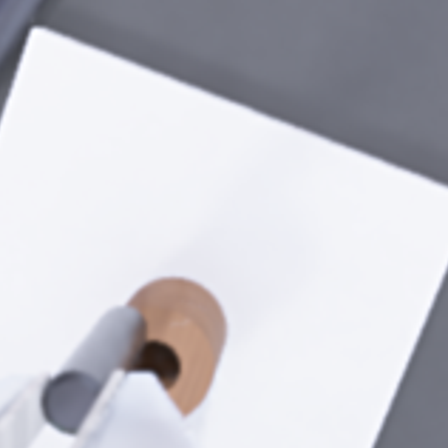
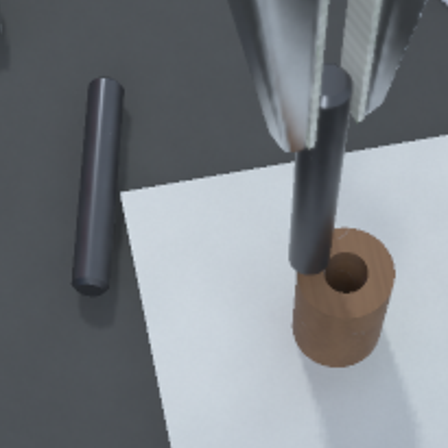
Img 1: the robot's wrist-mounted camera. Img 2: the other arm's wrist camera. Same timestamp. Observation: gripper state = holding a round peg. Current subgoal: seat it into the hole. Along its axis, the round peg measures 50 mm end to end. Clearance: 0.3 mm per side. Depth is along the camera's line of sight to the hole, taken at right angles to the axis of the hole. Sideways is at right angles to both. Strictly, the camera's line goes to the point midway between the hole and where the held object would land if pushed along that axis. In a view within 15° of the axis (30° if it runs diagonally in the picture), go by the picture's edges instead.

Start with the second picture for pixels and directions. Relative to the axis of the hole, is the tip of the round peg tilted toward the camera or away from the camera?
toward

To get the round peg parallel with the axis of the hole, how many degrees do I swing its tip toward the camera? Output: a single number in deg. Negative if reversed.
-4.1

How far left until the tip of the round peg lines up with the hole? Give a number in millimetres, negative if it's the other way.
-7.4

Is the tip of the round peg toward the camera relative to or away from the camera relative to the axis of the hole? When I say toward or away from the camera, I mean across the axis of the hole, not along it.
away

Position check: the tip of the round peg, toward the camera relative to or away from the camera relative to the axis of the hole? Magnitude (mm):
1.4 mm away
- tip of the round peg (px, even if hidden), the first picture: (122, 329)
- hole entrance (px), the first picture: (154, 366)
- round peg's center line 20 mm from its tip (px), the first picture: (105, 355)
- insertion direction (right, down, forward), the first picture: [0.04, -0.19, 0.98]
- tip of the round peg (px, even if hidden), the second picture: (308, 259)
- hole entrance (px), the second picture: (346, 272)
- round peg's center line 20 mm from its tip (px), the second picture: (315, 197)
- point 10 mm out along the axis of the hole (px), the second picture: (350, 247)
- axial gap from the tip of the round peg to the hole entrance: 0.4 mm
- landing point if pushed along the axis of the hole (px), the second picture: (308, 260)
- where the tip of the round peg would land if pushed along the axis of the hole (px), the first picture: (123, 329)
